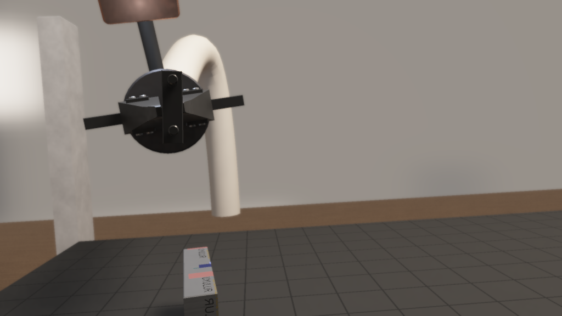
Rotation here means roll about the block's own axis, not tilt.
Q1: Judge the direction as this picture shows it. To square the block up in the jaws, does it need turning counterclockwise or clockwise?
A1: counterclockwise
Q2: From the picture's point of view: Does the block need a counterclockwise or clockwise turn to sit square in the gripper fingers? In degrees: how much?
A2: 10 degrees counterclockwise
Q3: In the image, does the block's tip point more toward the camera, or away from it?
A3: toward
